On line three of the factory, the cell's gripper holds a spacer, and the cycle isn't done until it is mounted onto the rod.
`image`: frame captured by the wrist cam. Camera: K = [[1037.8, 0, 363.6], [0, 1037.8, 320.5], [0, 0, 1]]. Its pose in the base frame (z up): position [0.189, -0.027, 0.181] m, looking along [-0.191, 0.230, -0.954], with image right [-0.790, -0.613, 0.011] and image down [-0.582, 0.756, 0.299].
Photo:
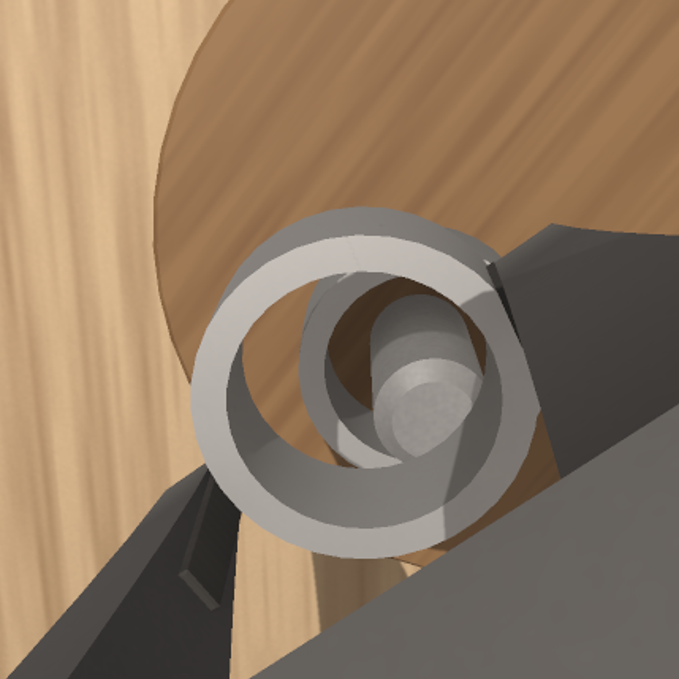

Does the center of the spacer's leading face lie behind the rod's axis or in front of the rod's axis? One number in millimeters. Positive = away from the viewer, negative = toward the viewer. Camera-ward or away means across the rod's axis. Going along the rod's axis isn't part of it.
-10
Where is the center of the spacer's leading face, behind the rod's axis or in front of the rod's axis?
In front
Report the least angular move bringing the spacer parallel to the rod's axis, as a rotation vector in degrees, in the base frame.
[0, 0, 0]
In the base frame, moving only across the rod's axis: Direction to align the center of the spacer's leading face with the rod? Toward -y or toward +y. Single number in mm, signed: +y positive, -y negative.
+3
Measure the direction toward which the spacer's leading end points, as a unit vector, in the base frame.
[-0.01, -0.01, -1.00]
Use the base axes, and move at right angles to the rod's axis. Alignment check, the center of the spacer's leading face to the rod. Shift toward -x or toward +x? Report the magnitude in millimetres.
-x, 12 mm
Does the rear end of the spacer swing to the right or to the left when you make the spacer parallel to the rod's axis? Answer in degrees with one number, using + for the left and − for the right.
-1
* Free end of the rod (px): [434, 421]
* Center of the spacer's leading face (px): [364, 357]
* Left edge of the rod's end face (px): [392, 426]
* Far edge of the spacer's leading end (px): [382, 494]
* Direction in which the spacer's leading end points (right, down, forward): [0.00, -0.30, 0.95]
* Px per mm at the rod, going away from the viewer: 8.3
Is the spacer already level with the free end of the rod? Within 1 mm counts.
No
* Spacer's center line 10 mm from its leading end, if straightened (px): [365, 392]
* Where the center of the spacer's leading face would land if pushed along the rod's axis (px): [363, 342]
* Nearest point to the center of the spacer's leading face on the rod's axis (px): [437, 439]
